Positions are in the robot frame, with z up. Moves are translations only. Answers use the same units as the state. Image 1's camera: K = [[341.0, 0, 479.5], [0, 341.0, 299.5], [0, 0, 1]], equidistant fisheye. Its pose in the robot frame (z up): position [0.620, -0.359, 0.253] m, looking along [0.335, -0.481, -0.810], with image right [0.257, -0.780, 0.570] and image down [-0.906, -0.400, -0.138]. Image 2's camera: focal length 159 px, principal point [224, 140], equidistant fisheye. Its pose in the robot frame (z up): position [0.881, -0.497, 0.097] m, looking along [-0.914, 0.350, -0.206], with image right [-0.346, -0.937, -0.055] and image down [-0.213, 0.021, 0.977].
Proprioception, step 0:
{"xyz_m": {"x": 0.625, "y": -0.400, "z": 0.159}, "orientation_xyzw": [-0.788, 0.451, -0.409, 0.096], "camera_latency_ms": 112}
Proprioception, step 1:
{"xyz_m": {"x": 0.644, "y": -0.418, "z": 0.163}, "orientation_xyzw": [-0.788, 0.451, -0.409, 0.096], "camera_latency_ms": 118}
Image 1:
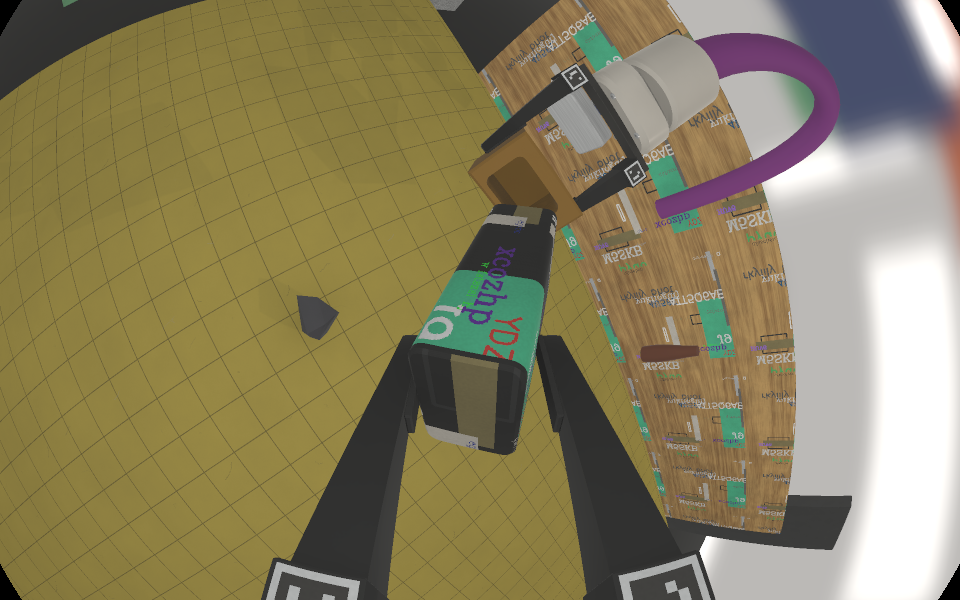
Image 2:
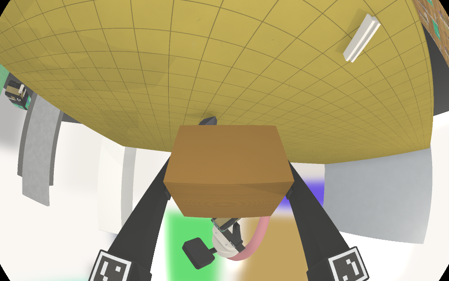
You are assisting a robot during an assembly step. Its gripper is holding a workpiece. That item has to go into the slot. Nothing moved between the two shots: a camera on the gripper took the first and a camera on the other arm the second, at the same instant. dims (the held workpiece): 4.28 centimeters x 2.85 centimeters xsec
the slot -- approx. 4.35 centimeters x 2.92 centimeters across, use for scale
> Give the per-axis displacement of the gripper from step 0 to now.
{"x": 0.019, "y": -0.018, "z": 0.004}

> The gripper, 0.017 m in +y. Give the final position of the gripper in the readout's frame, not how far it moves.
{"x": 0.644, "y": -0.401, "z": 0.163}
